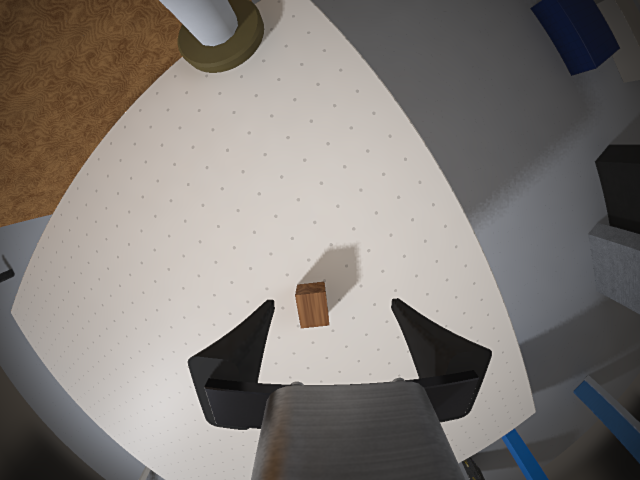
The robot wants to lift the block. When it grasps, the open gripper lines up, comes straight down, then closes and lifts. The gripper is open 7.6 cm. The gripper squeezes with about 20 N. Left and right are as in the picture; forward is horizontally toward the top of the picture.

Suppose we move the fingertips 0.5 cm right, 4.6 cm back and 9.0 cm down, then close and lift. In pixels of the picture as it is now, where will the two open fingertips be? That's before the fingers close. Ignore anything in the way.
(295, 306) and (370, 305)

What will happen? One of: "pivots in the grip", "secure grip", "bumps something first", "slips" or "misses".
secure grip
